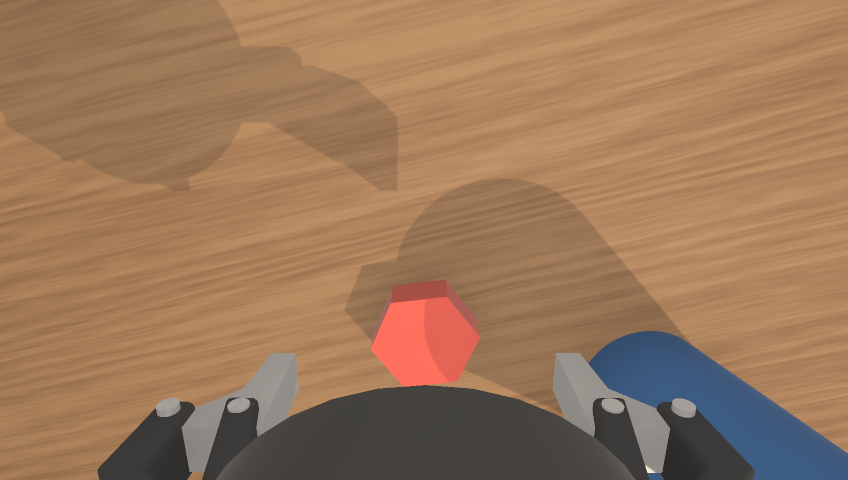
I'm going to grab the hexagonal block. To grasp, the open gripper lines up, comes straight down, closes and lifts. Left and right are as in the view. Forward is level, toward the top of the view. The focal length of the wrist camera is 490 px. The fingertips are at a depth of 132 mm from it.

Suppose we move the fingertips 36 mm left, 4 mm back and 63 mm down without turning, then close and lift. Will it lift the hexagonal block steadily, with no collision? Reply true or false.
false

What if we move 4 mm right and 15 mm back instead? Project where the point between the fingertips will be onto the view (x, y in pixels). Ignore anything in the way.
(438, 419)

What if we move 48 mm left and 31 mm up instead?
(196, 454)

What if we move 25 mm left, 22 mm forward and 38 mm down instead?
(350, 248)

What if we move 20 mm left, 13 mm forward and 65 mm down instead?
(374, 248)

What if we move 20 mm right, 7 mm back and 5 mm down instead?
(497, 386)

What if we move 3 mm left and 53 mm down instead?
(416, 292)

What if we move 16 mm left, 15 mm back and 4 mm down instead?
(370, 409)
